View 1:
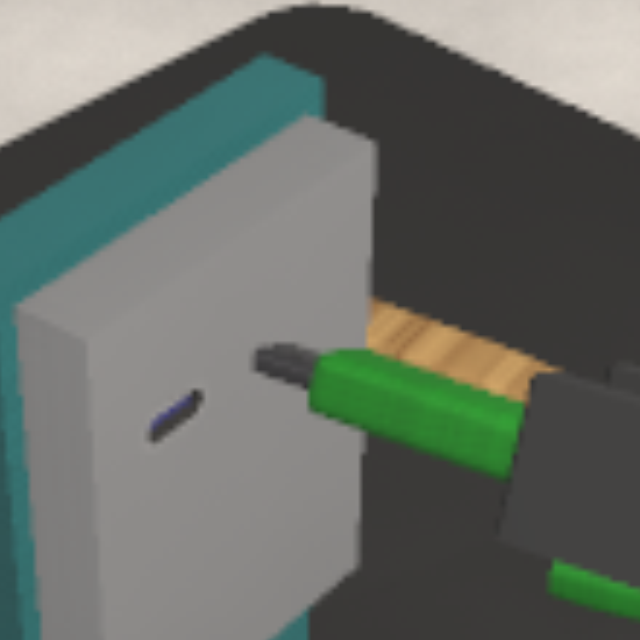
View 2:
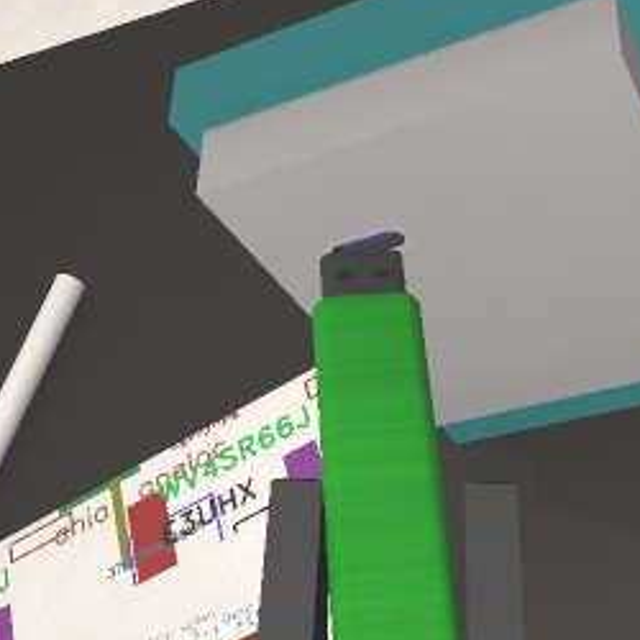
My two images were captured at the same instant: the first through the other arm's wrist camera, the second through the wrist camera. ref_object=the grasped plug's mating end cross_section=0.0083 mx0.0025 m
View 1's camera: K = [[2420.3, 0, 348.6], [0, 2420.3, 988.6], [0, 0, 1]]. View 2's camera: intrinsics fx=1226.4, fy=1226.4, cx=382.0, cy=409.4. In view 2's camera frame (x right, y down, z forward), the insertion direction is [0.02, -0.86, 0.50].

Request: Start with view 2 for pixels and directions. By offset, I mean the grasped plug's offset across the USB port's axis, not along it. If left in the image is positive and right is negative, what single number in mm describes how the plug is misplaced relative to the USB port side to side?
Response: +0.7 mm

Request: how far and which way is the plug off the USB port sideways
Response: 0.7 mm left

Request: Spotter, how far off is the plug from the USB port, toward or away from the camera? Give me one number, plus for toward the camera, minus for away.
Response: +9.6 mm

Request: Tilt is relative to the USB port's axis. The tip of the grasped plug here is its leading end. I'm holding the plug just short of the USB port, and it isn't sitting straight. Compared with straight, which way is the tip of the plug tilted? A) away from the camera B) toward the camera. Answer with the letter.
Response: A

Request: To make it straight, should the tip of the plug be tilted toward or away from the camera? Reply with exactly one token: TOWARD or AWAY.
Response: TOWARD

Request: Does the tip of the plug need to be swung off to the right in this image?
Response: Yes.

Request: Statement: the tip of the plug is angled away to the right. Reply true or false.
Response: false

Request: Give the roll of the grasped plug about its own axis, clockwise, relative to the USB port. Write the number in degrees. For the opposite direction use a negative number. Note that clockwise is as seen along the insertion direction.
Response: +26

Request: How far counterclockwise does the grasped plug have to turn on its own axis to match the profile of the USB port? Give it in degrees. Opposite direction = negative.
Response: +26

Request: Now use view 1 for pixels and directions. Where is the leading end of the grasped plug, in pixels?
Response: x=270, y=356

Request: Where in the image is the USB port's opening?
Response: x=175, y=416

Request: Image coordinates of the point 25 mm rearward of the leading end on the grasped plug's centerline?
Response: x=499, y=437

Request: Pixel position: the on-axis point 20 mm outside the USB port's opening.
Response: x=335, y=493

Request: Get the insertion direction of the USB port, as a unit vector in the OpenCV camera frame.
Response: [-0.81, -0.46, 0.37]

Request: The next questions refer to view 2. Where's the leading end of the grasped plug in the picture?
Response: x=360, y=257

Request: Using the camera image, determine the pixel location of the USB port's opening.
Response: x=368, y=246

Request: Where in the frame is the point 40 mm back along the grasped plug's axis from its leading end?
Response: x=395, y=628

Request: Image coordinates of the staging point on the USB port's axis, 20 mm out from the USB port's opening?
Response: x=362, y=401

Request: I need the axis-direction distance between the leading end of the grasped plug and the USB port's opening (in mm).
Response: 9.0 mm

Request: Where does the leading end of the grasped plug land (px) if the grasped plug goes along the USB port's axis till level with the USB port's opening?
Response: x=363, y=188

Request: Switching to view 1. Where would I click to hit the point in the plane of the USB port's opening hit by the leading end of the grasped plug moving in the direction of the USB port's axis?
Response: x=198, y=323

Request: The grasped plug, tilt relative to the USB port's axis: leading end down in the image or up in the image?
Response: Down
